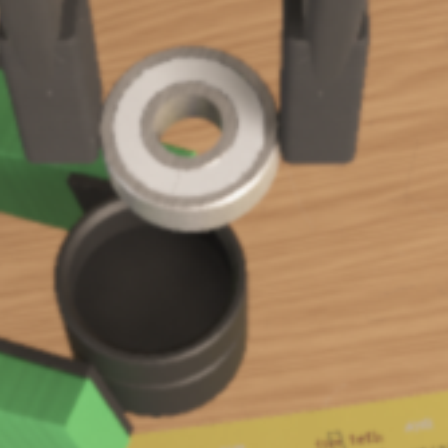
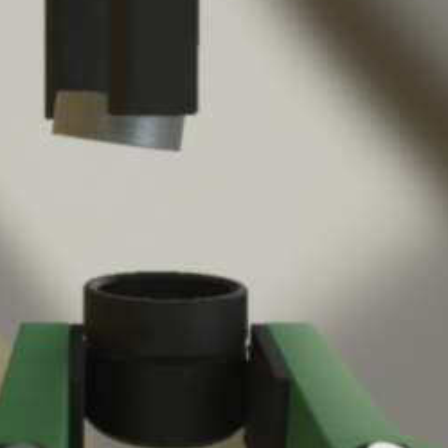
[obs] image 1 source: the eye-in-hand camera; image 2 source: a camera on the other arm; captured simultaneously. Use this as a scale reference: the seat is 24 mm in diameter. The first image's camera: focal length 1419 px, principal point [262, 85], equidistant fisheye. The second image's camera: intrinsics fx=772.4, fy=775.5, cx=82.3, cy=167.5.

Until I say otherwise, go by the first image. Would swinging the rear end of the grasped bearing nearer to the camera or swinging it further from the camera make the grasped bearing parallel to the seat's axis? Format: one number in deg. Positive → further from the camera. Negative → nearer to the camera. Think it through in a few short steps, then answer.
Leading end at [192, 148]
10 mm back along its center line: [187, 117]
If it were straight, that would be at [190, 107]
The difference has a component of 8.7 px nearer to the camera
At about 6.67 px/mm, that's 8.7 / 6.67 = 1.3 mm
Its rear end leans asin(1.3 / 10) = 7° that way, so its leading end points further from the camera
Answer: +7

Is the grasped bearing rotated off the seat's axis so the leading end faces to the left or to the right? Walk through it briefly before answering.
Leading end at [192, 148]
10 mm back along its center line: [187, 117]
If it were straight, that would be at [190, 107]
The difference has a component of 3.6 px to the left
At about 7.91 px/mm, that's 3.6 / 7.91 = 0.5 mm
Its rear end leans asin(0.5 / 10) = 3° that way, so its leading end points to the right
Answer: Right

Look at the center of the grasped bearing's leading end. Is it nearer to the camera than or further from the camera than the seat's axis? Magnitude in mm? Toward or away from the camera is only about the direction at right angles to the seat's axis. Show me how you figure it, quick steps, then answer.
The first image: leading end at [192, 148], seat at [149, 272]
The second image: leading end at [115, 143], seat at [164, 284]
Let g be the gap along the axis, d the offset away from the first image's camera, and s the offset to the right in the first image
s ≈ 7.6 mm
In the first image it looks 15.6 mm out along the axis: 0.44 g + 0.9 d - 0.04 s = 15.6
In the second image it looks 24.7 mm out along the axis: 0.98 g - 0.1 d + 0.16 s = 24.7
Solving: g = 24.5 mm, d = 5.7 mm
Answer: Further, 5.7 mm
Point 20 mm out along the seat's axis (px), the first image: [140, 207]
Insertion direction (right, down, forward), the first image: [-0.01, 0.55, 0.83]
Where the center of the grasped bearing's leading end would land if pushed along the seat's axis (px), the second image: [115, 280]
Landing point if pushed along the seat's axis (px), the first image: [198, 234]
